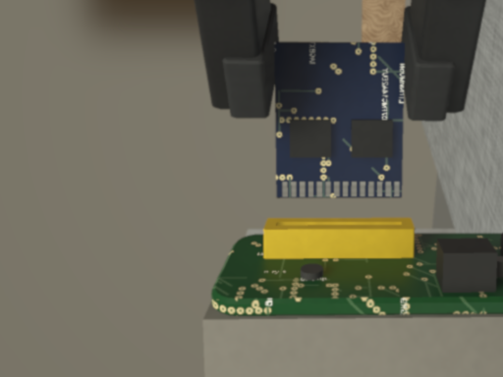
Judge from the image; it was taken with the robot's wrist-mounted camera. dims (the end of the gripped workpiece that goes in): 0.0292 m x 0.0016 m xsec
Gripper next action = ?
It's lined up and straight, so push it straight in.
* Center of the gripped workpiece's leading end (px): (339, 197)
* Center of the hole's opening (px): (339, 223)
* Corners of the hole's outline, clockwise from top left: (277, 222), (401, 221), (402, 224), (276, 225)
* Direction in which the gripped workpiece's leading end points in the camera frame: [-0.01, 0.99, 0.13]
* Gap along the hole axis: 6.5 mm
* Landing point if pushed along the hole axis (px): (339, 223)
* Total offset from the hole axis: 0.1 mm
